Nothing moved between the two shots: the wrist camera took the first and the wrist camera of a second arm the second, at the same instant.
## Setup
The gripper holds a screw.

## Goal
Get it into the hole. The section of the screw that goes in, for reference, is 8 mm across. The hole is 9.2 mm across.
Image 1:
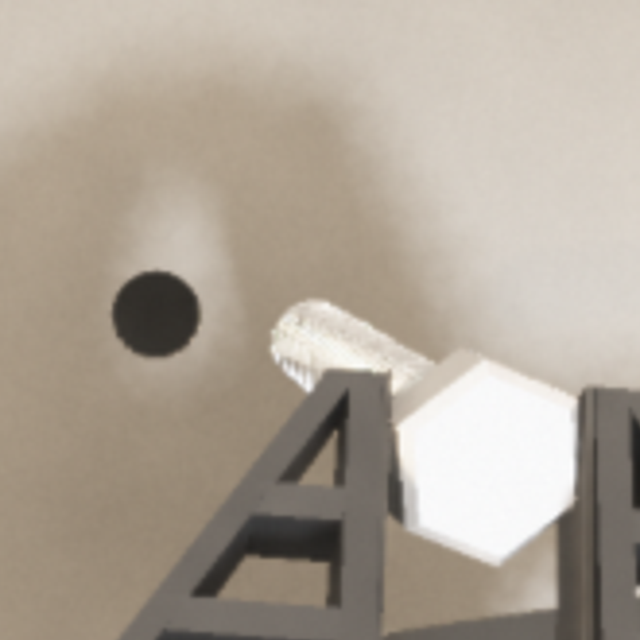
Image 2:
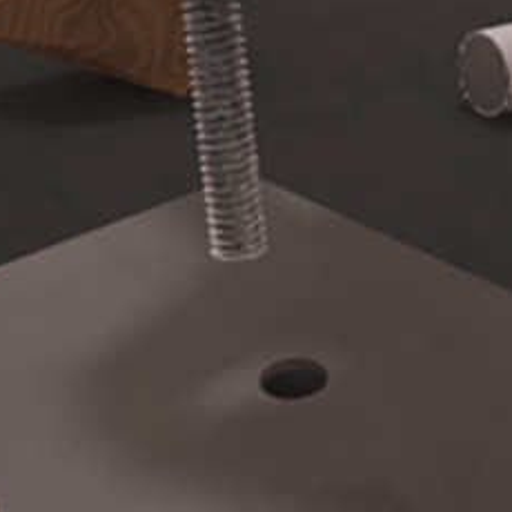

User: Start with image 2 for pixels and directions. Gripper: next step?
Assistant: Swing the screw's tail end 2° right and 9° to the near side, pivoting on its tip. Shift the screw 6 mm right and 13 mm to the near side. Then push it straight in.
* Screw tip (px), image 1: (311, 340)
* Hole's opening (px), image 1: (156, 315)
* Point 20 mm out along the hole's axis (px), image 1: (158, 341)
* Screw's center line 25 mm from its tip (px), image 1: (386, 392)
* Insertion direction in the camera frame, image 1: [-0.01, -0.18, 0.98]
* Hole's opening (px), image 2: (293, 378)
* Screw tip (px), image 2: (239, 252)
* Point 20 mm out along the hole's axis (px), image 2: (285, 244)
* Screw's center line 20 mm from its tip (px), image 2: (223, 113)
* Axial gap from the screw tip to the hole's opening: 12 mm
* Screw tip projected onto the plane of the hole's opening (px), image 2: (246, 327)
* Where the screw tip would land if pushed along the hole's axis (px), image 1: (299, 324)
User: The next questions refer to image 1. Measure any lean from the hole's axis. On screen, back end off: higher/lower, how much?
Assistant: Lower, 2°
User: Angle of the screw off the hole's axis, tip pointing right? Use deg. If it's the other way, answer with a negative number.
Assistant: -9
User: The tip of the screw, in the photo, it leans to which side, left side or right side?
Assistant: left
